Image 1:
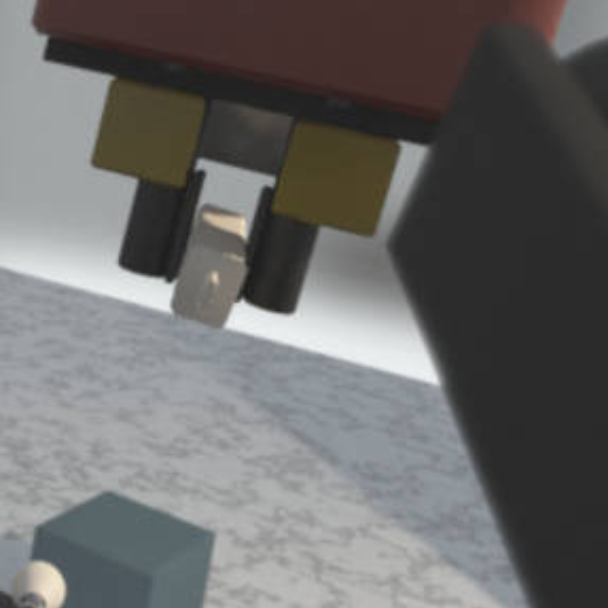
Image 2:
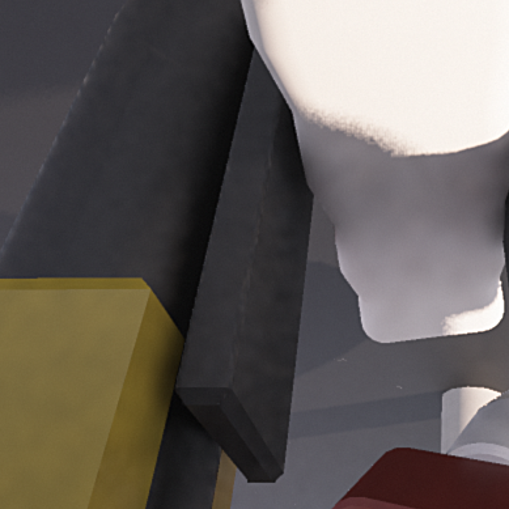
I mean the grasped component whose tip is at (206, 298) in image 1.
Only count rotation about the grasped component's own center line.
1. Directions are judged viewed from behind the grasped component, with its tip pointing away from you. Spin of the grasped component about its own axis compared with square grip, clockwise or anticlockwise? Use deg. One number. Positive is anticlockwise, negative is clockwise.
5
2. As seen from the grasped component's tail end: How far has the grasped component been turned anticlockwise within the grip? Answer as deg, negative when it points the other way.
5
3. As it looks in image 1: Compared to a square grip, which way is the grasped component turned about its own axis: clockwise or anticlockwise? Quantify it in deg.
5° clockwise
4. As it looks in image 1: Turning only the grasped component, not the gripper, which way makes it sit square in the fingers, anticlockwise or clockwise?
anticlockwise
